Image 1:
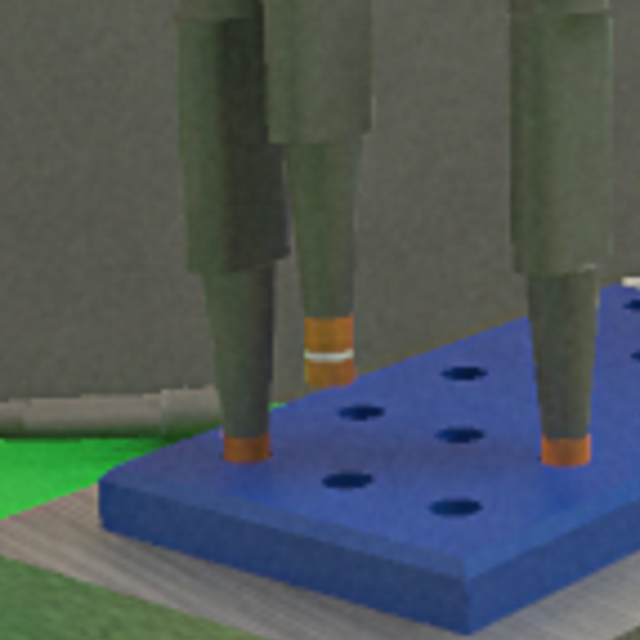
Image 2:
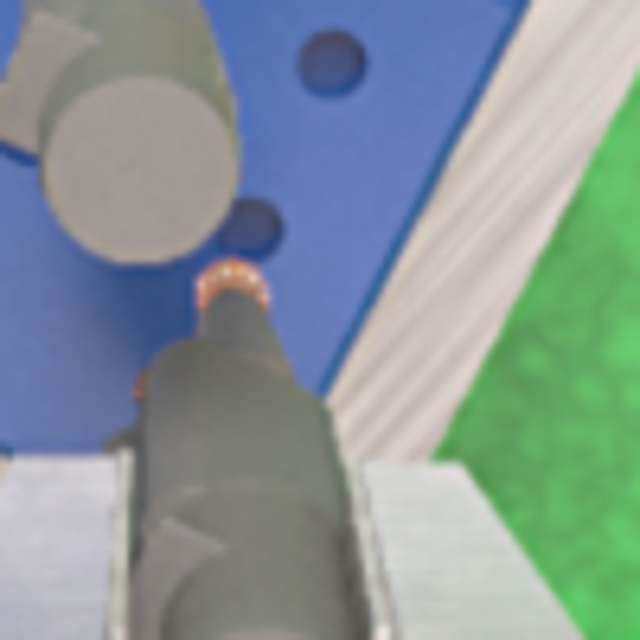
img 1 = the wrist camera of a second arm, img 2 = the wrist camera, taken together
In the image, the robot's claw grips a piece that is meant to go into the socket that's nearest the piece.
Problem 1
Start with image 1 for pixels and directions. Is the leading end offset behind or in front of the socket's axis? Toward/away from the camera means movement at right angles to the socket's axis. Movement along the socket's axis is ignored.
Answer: behind

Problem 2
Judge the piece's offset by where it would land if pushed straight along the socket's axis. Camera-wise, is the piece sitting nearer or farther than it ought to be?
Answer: farther

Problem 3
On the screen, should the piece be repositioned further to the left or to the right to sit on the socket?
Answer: It should be repositioned further to the right.

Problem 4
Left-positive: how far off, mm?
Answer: 2 mm

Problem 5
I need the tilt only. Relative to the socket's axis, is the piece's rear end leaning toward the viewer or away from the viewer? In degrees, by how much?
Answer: away, 3°

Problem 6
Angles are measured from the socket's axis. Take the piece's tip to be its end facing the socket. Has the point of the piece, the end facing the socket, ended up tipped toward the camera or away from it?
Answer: Toward the camera
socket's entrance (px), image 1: (347, 480)
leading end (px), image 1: (330, 382)
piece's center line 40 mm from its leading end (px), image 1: (319, 40)
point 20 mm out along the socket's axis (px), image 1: (341, 315)
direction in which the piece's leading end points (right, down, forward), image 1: [0.03, 0.98, 0.19]
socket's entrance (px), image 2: (249, 231)
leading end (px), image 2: (231, 293)
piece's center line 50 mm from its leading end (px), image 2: (248, 512)
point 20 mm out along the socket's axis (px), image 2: (267, 295)
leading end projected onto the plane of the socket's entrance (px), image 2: (223, 257)
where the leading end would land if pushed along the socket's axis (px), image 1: (333, 473)

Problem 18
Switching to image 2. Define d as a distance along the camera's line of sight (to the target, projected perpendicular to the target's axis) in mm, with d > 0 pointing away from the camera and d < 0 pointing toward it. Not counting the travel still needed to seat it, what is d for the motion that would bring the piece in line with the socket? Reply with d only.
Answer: -2

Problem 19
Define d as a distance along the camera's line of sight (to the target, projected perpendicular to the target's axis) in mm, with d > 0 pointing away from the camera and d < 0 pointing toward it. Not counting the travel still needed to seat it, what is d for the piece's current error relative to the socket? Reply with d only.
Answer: 2
